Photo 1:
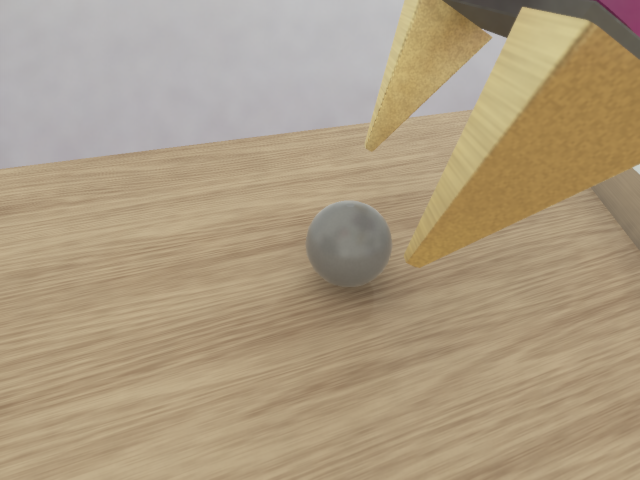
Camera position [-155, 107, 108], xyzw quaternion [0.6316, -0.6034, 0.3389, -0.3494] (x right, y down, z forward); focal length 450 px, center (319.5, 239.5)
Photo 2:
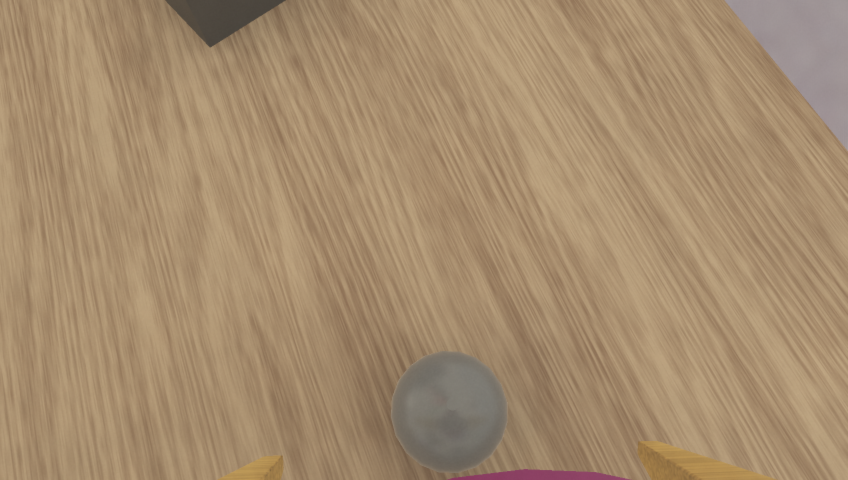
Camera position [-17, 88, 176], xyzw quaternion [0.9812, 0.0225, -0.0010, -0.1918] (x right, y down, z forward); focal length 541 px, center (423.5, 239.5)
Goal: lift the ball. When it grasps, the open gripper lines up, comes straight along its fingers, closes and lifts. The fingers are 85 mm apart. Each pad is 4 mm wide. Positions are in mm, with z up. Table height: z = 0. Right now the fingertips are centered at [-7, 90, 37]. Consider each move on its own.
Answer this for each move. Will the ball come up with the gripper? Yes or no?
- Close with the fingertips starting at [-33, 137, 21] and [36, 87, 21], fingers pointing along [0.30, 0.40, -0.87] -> No
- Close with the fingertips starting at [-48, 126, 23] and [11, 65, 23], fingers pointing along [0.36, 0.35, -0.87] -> No
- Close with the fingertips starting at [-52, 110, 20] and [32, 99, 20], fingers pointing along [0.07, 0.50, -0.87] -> Yes
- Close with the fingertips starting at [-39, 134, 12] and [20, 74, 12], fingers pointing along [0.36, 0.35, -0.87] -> Yes
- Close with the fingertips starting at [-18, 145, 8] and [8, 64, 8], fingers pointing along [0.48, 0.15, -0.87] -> Yes
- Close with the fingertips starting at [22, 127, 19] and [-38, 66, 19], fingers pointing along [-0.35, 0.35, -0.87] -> Yes
